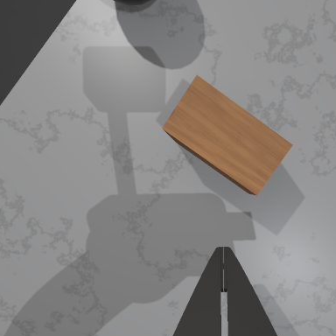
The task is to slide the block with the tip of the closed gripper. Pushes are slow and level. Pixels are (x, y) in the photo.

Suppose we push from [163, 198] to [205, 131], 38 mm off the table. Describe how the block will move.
It slides, and turns clockwise by about 20° (seen from above).
